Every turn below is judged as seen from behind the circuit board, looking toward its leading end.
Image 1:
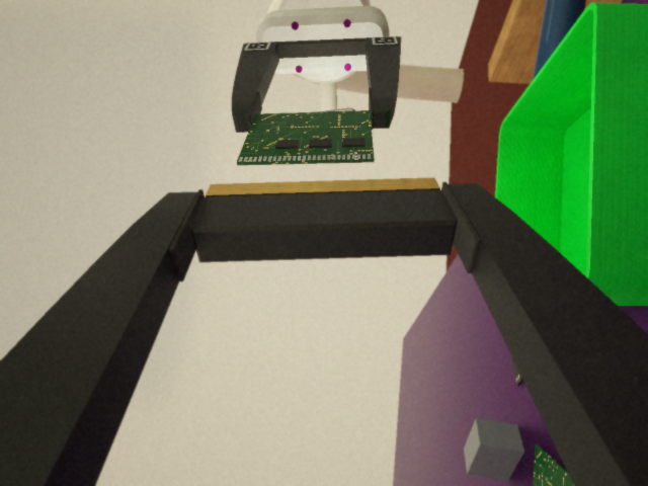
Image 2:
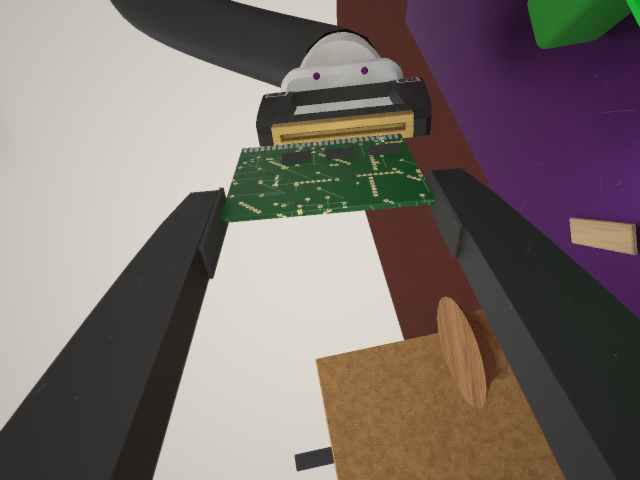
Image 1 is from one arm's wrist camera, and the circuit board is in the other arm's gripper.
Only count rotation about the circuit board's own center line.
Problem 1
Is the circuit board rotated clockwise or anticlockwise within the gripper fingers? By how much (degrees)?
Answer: 0°
